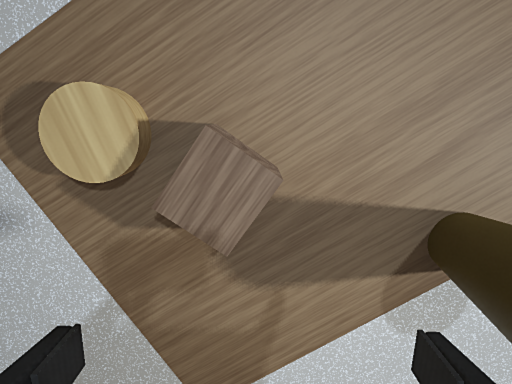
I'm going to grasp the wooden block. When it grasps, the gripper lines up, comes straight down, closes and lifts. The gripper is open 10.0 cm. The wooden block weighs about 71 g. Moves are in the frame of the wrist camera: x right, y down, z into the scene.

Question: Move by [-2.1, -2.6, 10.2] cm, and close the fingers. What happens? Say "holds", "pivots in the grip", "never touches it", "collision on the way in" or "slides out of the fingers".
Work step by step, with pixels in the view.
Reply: Open fingertips: [140, 223] and [299, 227]
Their height above the table: 1.9 cm
Way in: clear.
The fingers overlap it by 2.7 cm from their tips.
They meet a corner or a slope.
That's too steep for friction to hold.
Answer: slides out of the fingers
